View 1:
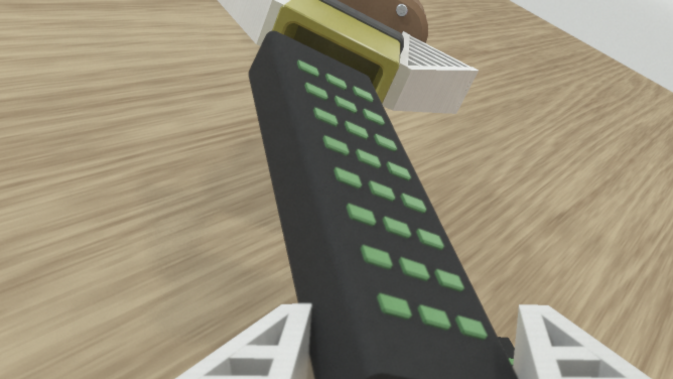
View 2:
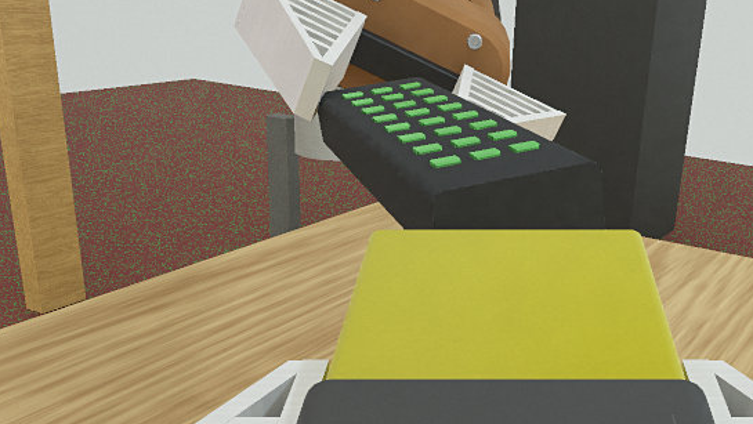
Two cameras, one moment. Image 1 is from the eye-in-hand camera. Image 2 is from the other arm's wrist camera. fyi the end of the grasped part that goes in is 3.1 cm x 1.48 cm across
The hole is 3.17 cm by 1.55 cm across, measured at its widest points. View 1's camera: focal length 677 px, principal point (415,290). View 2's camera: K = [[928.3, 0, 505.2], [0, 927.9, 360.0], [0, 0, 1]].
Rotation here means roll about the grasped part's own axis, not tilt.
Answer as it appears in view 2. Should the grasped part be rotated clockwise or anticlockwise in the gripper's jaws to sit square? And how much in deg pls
Clockwise, 32.9°

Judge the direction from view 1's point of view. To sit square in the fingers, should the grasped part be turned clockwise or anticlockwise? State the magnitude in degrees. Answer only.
Anticlockwise, 32.9°

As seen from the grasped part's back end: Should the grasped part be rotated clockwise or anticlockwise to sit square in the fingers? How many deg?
Anticlockwise, 32.9°
